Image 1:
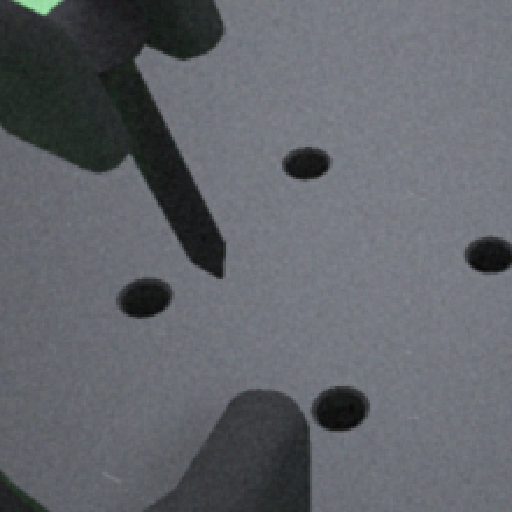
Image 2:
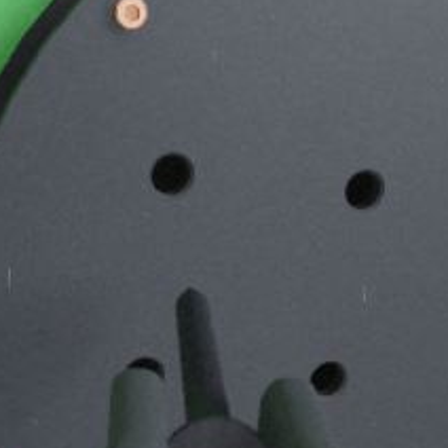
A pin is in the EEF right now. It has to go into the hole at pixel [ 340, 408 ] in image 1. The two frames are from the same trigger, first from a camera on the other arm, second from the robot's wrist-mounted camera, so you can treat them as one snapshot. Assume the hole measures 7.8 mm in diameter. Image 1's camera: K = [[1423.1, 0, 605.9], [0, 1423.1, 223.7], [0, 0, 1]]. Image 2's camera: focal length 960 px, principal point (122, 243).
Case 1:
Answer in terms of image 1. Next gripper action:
Tilt the pin's tail end 9° right and 14° away from the camera, pivoting on its tip. Move the pin 0.0153 m right and 0.0180 m toward the camera. Then slide it straight in.
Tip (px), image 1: (221, 277)
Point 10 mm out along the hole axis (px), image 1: (336, 367)
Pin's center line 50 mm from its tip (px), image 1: (121, 89)
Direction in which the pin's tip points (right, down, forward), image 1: [0.02, 0.51, 0.86]
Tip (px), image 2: (189, 289)
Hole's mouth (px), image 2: (143, 377)
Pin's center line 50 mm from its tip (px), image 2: (208, 421)
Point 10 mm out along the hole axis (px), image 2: (157, 398)
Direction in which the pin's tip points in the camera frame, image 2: [0.02, -0.30, 0.95]
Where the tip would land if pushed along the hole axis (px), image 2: (165, 265)
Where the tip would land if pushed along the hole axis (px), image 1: (231, 338)
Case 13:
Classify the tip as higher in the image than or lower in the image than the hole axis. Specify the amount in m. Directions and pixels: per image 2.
Higher, 0.0232 m
